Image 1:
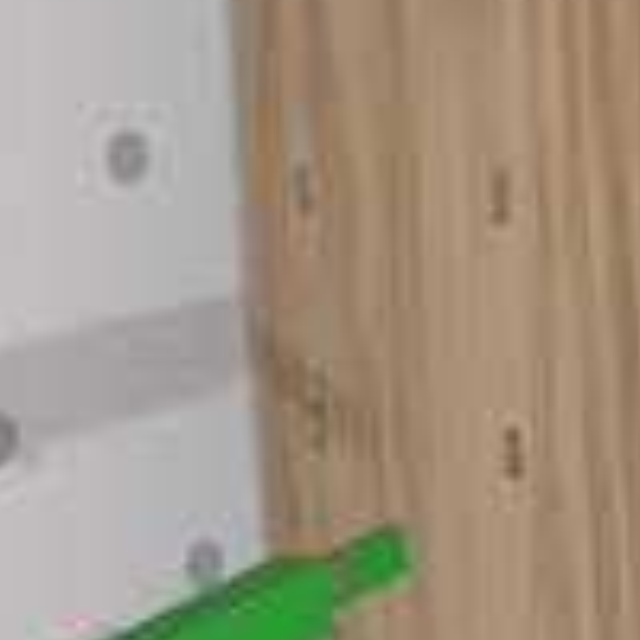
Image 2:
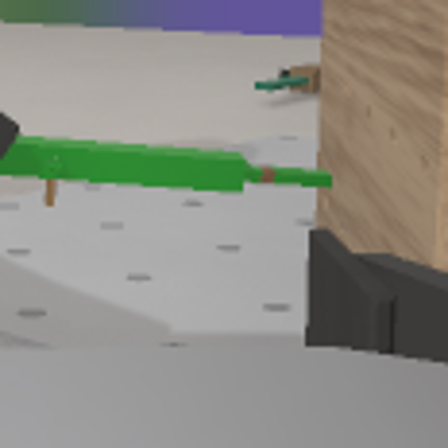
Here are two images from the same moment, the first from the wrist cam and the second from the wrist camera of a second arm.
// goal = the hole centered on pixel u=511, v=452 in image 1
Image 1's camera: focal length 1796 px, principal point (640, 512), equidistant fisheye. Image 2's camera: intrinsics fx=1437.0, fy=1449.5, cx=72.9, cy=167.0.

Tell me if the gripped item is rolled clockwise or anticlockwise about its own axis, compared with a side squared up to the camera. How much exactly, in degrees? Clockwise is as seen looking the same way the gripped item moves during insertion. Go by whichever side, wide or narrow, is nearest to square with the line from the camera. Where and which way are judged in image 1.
Unclear from this view: somewhere between 58 degrees clockwise and 17 degrees clockwise. I'd look again from closer, or from another side.

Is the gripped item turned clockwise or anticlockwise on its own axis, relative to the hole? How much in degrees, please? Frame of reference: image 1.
Can't tell exactly from this view: probably between 19 degrees clockwise and 12 degrees anticlockwise. I'd look again from closer, or from another side.

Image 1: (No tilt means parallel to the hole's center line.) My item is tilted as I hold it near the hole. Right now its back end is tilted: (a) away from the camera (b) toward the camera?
b

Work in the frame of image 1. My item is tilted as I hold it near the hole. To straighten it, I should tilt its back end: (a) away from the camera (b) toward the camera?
a

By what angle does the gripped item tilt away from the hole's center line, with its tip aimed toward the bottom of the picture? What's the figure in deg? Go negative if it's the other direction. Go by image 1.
-5

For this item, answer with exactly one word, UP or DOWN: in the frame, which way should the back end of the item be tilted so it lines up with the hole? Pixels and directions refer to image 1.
UP

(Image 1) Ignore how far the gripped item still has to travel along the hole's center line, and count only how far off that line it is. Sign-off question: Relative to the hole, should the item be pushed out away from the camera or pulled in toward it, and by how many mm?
In toward the camera, 8 mm

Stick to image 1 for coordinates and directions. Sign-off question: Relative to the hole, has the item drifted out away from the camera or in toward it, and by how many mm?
Out away from the camera, 8 mm

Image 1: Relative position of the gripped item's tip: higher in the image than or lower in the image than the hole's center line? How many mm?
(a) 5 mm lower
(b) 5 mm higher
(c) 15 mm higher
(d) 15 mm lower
a

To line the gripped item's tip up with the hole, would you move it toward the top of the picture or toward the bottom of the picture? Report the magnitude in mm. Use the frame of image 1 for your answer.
up, 5 mm

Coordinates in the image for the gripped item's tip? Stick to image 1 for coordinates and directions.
(399, 546)

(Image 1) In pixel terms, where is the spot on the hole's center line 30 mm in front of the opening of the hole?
(293, 529)

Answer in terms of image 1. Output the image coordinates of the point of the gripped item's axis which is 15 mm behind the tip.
(299, 599)

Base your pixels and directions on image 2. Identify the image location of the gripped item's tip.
(329, 179)

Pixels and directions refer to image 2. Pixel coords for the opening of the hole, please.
(393, 135)

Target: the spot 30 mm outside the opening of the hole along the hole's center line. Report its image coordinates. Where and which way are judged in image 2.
(203, 133)

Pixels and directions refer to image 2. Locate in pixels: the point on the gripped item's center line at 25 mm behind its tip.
(168, 167)

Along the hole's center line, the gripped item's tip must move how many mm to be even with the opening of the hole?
11 mm

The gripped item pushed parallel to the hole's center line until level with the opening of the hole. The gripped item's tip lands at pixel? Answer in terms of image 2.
(400, 180)

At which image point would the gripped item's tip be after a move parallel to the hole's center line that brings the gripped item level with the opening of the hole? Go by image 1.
(470, 519)

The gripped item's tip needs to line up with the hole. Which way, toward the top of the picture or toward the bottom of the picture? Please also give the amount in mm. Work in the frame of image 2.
up, 7 mm
